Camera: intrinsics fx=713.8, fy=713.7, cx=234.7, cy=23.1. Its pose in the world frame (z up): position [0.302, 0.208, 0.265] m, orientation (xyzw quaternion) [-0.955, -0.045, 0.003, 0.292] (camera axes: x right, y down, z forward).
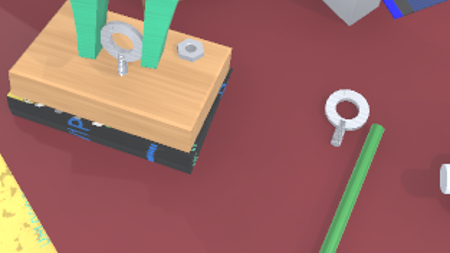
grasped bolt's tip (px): [122, 72]
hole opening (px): [190, 48]
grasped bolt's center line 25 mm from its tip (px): [122, 24]
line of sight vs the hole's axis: 46°
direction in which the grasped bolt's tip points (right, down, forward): [-0.10, 0.74, 0.66]
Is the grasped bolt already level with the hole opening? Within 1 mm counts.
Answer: yes
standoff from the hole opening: 0.000 m
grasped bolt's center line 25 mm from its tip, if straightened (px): [122, 24]
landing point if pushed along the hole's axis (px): [122, 72]
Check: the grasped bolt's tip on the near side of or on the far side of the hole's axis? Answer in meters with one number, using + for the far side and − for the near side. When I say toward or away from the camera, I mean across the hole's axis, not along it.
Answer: -0.015
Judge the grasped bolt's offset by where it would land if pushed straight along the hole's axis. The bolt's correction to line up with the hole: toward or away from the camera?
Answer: Away
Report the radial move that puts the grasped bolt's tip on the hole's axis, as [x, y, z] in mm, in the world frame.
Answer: [24.0, 17.4, -6.0]
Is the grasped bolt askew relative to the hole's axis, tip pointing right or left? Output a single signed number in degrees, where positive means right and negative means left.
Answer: 0
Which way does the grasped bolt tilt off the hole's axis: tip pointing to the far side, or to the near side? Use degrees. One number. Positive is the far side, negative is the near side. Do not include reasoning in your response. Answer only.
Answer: 0
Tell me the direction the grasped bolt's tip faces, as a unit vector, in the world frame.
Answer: [-0.06, -0.25, -0.97]
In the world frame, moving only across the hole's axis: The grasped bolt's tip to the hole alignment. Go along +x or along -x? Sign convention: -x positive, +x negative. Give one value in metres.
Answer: -0.024
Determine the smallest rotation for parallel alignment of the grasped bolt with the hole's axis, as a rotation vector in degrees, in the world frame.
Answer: [0, 0, 0]
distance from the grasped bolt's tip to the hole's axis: 0.030 m
